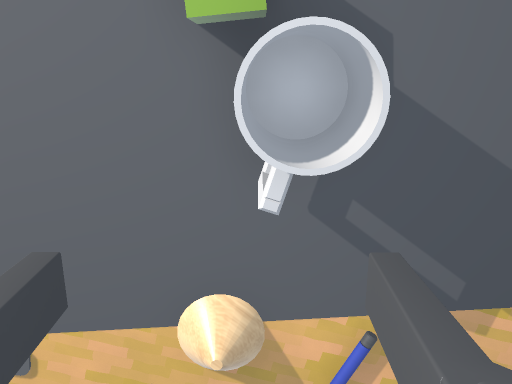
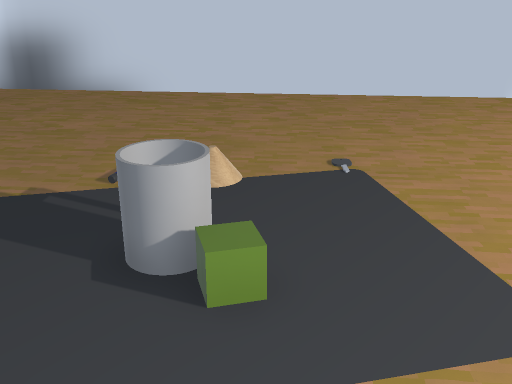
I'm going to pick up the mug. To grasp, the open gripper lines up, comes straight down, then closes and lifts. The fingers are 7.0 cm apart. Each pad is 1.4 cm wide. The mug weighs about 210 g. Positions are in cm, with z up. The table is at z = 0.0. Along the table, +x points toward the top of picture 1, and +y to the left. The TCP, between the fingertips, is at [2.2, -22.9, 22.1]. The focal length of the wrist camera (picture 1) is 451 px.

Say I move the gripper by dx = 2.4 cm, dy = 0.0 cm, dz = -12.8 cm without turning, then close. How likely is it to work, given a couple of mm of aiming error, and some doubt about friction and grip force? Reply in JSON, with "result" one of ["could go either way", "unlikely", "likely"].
{"result": "could go either way"}

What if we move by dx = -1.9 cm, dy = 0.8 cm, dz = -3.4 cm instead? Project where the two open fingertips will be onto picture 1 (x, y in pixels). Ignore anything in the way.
[89, 284] and [311, 285]

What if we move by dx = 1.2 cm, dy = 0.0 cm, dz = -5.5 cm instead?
[126, 172] and [332, 173]

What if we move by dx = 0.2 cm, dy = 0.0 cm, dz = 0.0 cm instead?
[63, 271] and [367, 271]

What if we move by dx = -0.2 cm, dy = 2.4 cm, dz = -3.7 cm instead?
[35, 230] and [260, 230]
